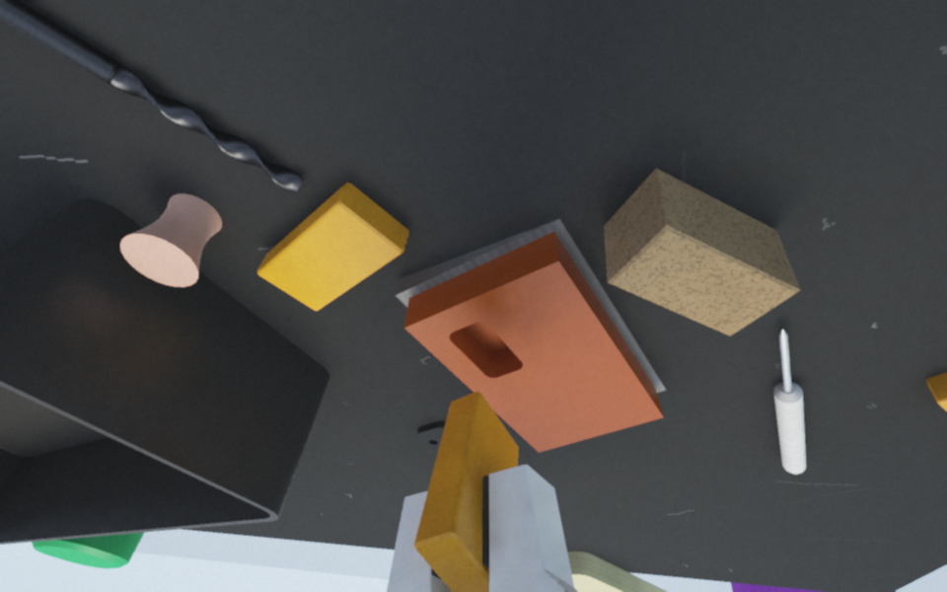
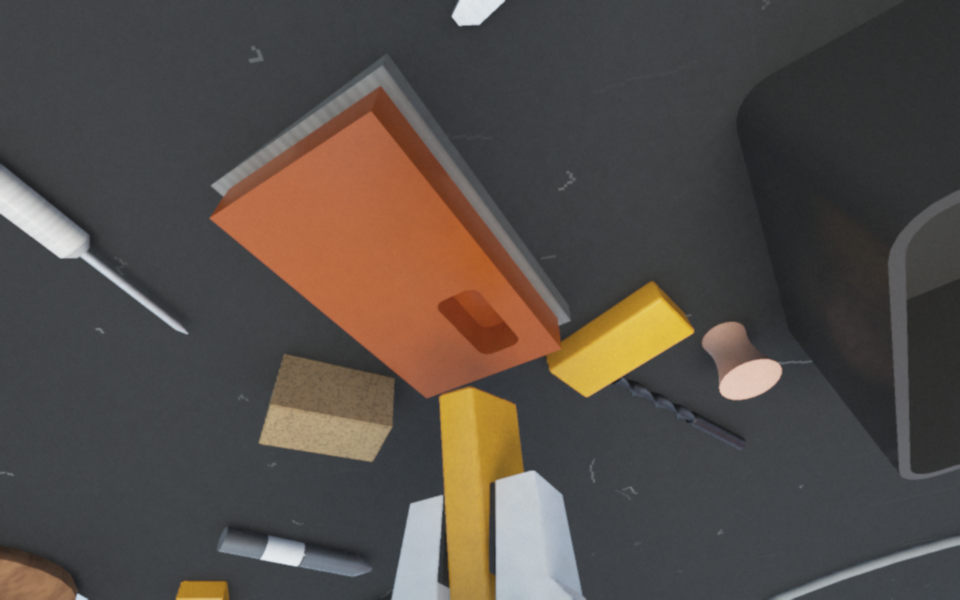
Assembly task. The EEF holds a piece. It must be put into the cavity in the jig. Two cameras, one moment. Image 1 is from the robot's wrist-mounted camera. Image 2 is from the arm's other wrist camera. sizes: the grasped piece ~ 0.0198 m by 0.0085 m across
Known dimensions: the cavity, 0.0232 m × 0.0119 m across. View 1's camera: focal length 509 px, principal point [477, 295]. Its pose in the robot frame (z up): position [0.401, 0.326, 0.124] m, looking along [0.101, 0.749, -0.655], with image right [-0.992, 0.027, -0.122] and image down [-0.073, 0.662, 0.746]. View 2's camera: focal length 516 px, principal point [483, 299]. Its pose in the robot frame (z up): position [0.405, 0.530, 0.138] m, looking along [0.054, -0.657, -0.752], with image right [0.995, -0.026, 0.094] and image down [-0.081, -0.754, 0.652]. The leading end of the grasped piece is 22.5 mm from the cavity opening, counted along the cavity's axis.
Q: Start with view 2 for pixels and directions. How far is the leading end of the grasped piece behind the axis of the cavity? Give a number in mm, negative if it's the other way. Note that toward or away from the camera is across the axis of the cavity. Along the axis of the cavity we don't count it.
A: -0.2
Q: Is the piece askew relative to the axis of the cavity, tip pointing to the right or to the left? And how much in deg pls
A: Left, 6°
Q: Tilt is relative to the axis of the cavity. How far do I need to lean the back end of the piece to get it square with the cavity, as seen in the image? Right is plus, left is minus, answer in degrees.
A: -6°
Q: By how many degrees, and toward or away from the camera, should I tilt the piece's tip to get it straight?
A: 18 degrees, away from the camera.
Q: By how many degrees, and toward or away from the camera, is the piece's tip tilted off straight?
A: 18 degrees, toward the camera.
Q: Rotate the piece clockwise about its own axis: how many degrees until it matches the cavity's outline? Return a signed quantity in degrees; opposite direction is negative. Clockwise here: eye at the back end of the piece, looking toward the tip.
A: 0
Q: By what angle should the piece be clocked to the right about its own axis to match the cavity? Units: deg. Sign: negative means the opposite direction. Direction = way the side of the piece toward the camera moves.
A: 0
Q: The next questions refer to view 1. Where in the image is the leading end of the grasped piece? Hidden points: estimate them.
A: [485, 425]
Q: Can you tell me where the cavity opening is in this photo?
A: [487, 351]
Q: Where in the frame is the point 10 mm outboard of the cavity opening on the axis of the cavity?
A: [487, 382]
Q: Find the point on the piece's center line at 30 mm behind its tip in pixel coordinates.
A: [468, 531]
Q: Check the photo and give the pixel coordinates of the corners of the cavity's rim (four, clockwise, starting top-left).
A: [445, 335], [483, 319], [526, 367], [490, 380]
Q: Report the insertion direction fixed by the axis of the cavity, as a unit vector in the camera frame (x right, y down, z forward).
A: [0.01, -0.70, 0.71]
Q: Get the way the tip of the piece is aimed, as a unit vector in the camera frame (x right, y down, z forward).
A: [0.12, -0.44, 0.89]
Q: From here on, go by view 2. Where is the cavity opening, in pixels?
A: [479, 324]
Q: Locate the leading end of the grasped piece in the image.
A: [479, 398]
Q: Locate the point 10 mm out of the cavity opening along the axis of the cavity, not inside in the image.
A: [478, 355]
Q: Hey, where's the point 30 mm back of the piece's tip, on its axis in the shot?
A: [492, 549]
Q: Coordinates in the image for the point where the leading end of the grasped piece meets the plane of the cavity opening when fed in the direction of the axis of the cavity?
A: [481, 323]
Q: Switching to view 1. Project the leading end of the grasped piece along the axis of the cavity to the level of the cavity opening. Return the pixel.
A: [485, 352]
